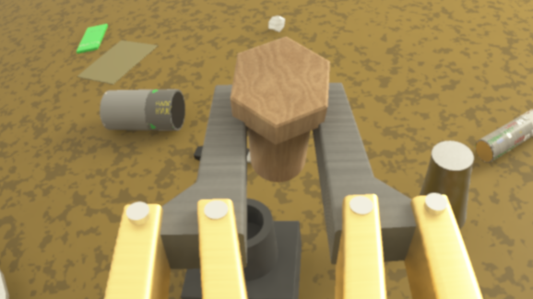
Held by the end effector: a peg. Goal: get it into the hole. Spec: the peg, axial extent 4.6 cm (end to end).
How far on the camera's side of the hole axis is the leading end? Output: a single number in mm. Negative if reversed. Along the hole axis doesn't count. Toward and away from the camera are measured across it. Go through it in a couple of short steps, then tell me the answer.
Leading end at (277,159), hole at (239,222)
Gap along the axis ≈ 43.2 mm
Pushed straight in, it lands at (289,241)
Its miss has a component of 28.0 px toward the camera
Scale that way ≈ 2.01 px/mm
Offset = 28.0 / 2.01 = 13.9 mm
=> 13.9

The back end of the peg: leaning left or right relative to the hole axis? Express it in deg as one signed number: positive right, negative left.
2

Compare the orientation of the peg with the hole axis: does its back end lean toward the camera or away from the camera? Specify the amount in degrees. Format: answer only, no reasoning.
Toward, 24 degrees
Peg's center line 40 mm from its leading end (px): (280,92)
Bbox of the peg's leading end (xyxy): [256, 139, 299, 178]
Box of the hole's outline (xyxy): [215, 204, 263, 241]
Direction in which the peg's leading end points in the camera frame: [-0.03, 0.38, 0.92]
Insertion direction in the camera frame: [0.09, 0.71, 0.70]
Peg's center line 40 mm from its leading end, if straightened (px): (263,48)
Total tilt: 24 degrees
